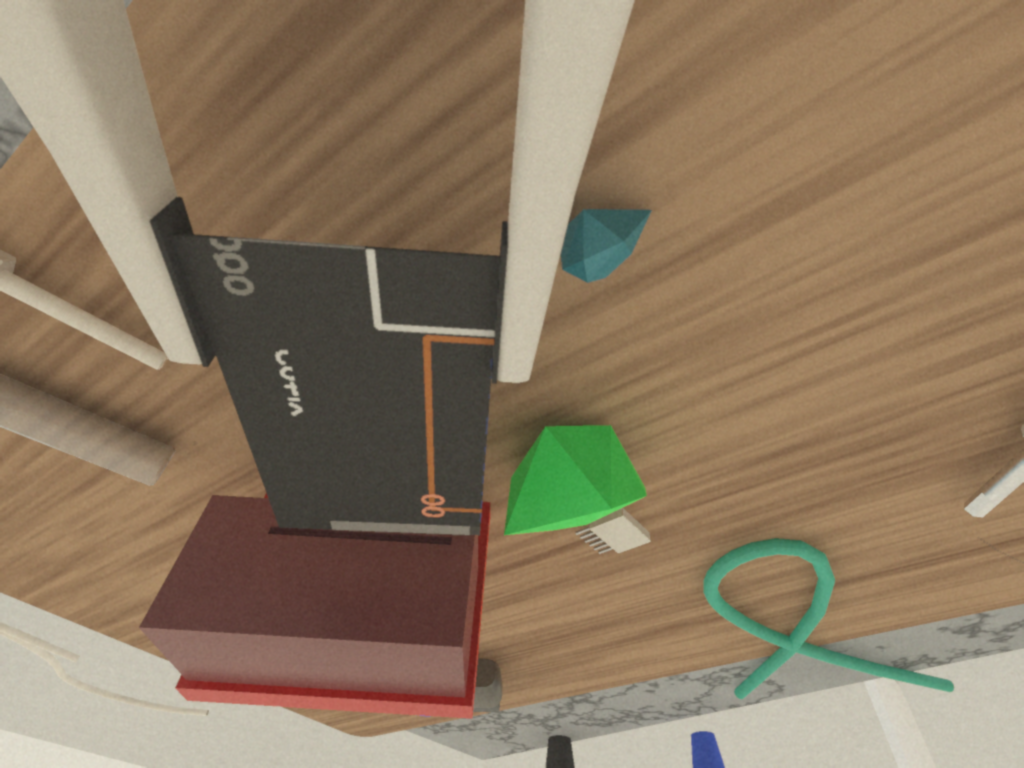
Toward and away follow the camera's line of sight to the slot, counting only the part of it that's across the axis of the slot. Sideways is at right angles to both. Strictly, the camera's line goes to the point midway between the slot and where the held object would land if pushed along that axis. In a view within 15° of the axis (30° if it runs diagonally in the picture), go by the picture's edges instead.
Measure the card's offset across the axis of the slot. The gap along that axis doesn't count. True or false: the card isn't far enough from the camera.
True

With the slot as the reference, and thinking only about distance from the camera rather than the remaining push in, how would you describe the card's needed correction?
Further from the camera

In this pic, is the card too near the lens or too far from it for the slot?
Too near

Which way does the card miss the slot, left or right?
right

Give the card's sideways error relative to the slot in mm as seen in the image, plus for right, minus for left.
+6 mm

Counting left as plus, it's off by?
-6 mm

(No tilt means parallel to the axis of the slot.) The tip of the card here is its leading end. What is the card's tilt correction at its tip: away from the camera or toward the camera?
The tip needs 2° toward the camera.

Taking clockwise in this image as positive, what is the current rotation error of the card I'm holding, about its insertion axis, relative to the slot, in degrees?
-3°

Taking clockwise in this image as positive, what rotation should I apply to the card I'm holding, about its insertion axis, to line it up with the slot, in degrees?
+3°

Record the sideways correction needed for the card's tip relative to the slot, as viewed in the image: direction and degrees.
Right, 2°

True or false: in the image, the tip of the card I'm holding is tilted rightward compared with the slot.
False
